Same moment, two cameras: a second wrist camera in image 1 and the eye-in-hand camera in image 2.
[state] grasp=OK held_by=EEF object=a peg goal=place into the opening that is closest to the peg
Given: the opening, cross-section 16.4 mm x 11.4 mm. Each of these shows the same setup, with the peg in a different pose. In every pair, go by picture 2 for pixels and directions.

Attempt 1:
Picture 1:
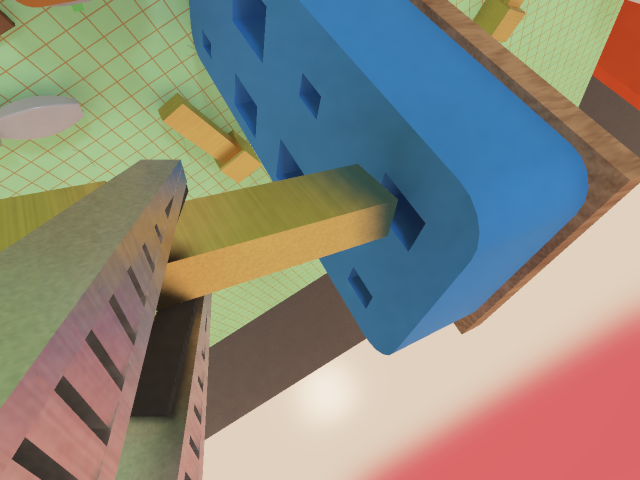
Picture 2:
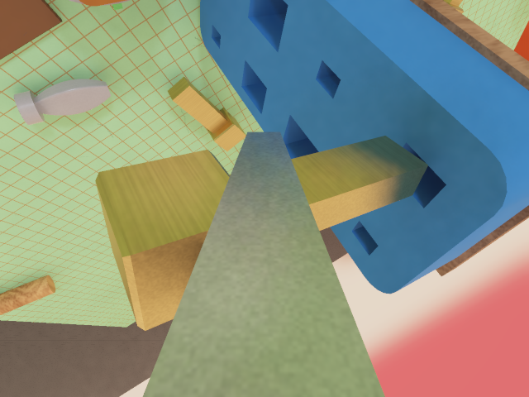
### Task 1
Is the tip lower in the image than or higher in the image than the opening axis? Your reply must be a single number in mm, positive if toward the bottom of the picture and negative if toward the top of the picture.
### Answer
-4.5

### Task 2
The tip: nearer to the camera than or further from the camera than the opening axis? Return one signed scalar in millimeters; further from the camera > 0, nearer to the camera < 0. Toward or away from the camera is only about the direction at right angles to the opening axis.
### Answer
-2.5

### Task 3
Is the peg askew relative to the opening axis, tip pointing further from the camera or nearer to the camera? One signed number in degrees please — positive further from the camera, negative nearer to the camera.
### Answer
+4

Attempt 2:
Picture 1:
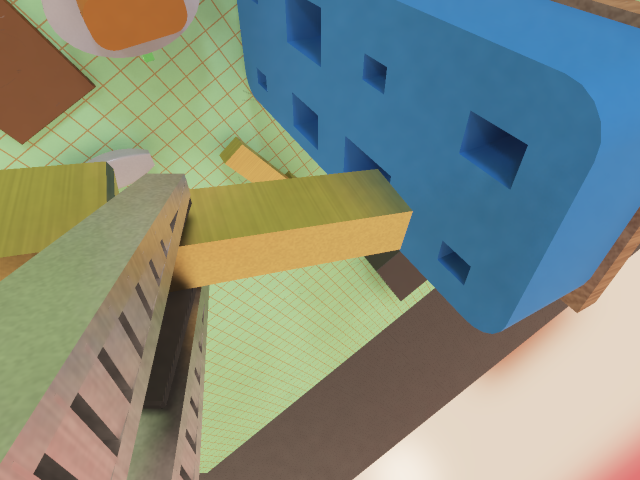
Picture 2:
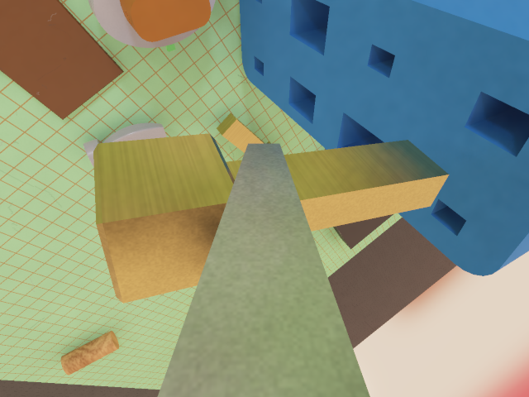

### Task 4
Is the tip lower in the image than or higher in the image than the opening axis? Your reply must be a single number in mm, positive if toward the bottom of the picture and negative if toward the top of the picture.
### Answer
+3.6

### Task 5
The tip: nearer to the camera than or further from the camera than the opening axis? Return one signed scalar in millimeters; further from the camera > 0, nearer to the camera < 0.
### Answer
+5.6

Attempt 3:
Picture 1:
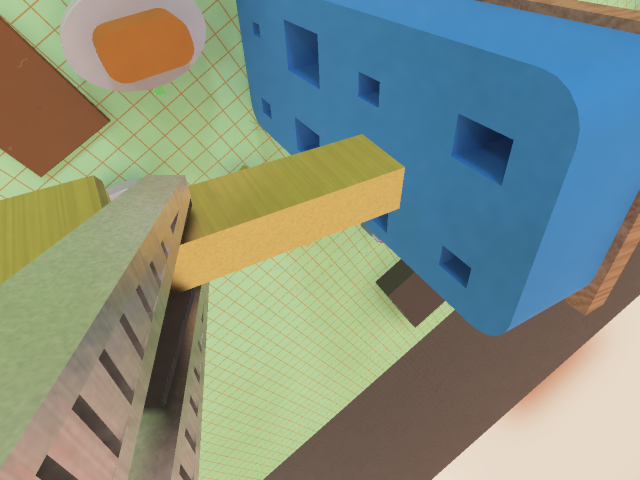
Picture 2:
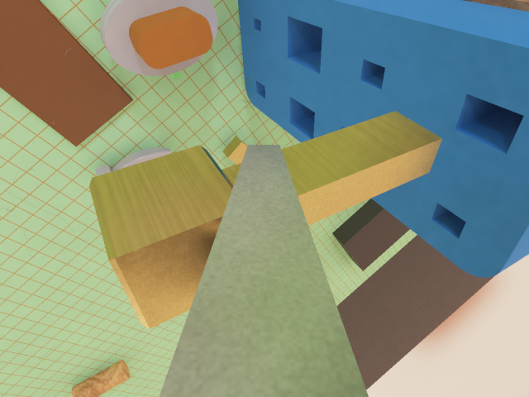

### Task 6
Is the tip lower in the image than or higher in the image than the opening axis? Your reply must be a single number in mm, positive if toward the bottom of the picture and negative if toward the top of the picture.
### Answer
-2.8

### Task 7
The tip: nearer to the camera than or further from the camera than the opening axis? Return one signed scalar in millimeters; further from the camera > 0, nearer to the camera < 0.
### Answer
+1.2

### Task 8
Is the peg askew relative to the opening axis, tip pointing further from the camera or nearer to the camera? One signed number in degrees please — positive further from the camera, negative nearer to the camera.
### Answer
0

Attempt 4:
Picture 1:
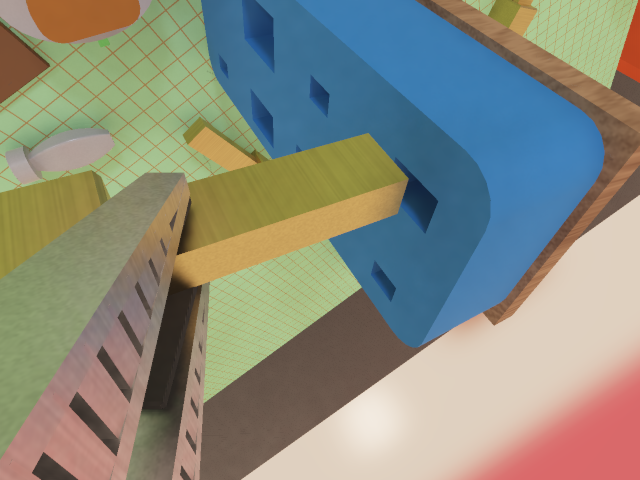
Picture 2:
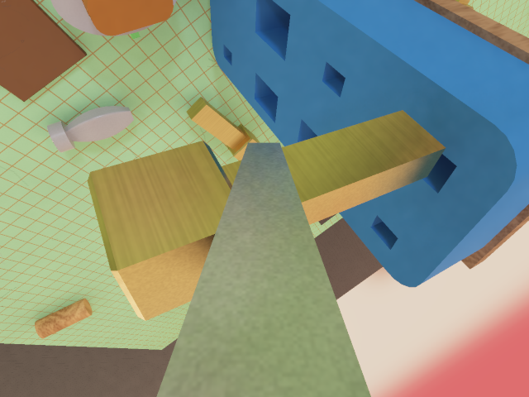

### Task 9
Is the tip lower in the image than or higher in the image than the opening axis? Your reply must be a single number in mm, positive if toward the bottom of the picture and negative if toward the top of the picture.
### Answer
-5.7

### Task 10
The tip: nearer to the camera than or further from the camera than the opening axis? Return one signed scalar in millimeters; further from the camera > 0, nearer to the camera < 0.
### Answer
-9.7

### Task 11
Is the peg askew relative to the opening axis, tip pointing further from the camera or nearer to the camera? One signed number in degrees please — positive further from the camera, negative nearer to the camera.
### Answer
-1
